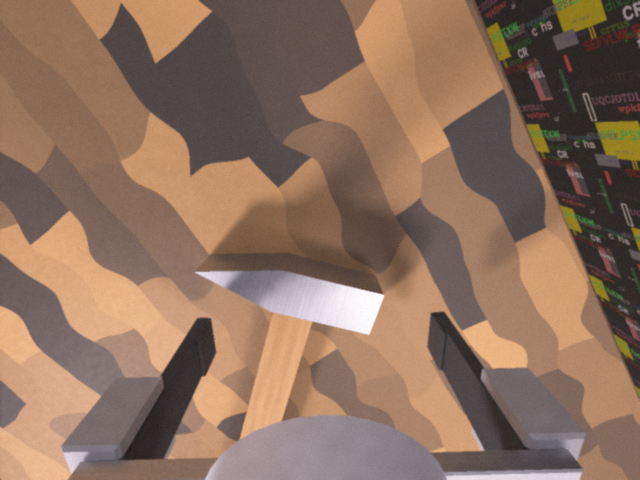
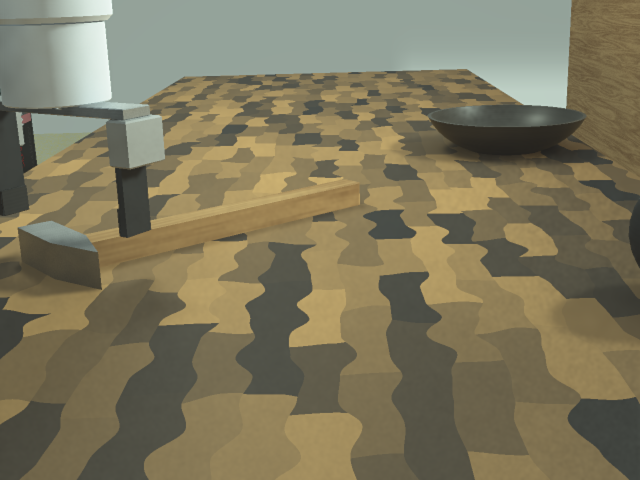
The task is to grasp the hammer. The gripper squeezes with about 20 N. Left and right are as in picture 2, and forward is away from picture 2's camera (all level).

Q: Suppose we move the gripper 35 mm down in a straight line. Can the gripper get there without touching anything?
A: No.
